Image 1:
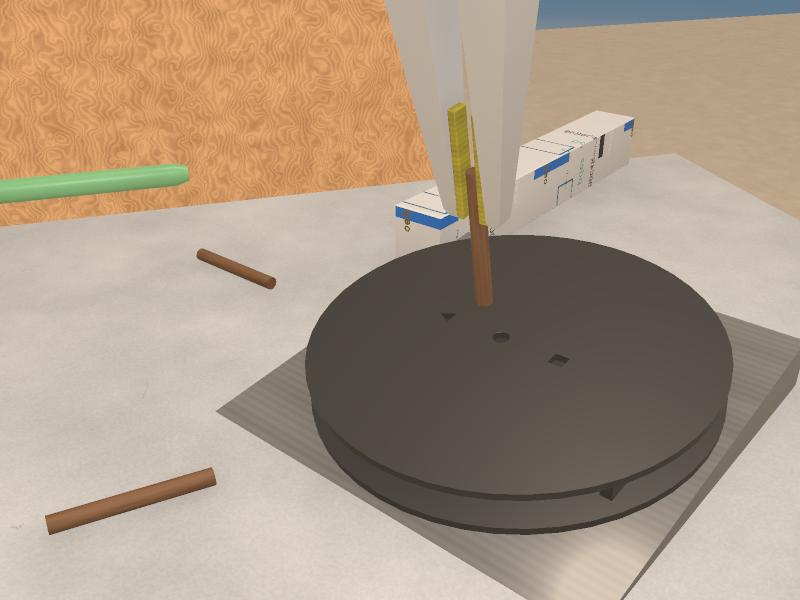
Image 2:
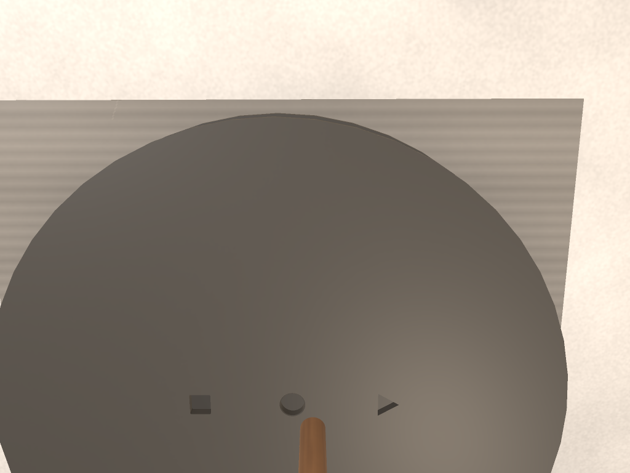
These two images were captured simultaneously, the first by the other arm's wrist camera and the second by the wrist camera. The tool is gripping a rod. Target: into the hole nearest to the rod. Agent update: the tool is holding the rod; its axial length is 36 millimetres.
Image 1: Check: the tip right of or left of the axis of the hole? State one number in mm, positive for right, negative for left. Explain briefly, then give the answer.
Tip at (484, 301), hole at (500, 337)
Gap along the axis ≈ 10.4 mm
Pushed straight in, it lands at (485, 334)
Its miss has a component of 15.2 px left
Scale that way ≈ 3.92 px/mm
Offset = 15.2 / 3.92 = 3.9 mm
=> -3.9
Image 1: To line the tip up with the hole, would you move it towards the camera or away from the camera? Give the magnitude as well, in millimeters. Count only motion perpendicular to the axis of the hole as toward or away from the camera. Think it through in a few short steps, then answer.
Image 1: tip at (484, 301), hole at (500, 337)
Image 2: tip at (312, 428), hole at (292, 404)
Let g be the gap along the axis, d the offset away from image 1's camera, and s the offset to the right in image 1
s ≈ -3.9 mm
In image 1 it looks 9.0 mm out along the axis: 0.8 g + 0.6 d + 0.01 s = 9.0
In image 2 it looks 3.7 mm across the axis (right is positive): 0.66 d - 0.75 s = 3.7
Solving: g = 10.4 mm, d = 1.2 mm
=> 1.2 mm towards
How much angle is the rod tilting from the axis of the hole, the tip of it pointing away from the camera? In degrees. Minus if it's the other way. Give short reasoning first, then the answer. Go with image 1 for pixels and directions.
If it were straight, the rod would be seen about 56° from end-on
It's seen about 54° from end-on
Its rear end leans 56 - 54 = 2° towards the camera, so its tip points away from the camera
=> +2
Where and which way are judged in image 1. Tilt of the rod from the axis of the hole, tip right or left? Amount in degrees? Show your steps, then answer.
Tip at (484, 301)
30 mm back along its center line: (476, 196)
If it were straight, that would be at (480, 194)
The difference has a component of 3.6 px left
At about 4.35 px/mm, that's 3.6 / 4.35 = 0.8 mm
Its rear end leans asin(0.8 / 30) = 2° that way, so its tip points right
=> 2 degrees right
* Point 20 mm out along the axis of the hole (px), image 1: (499, 271)
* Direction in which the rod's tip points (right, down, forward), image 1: [0.12, 0.81, 0.57]
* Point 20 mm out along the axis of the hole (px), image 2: (287, 470)
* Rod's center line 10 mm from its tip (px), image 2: (312, 462)
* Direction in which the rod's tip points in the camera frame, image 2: [0.00, -0.21, 0.98]
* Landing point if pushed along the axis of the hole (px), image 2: (313, 398)
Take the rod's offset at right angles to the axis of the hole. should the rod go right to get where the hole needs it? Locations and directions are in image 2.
no
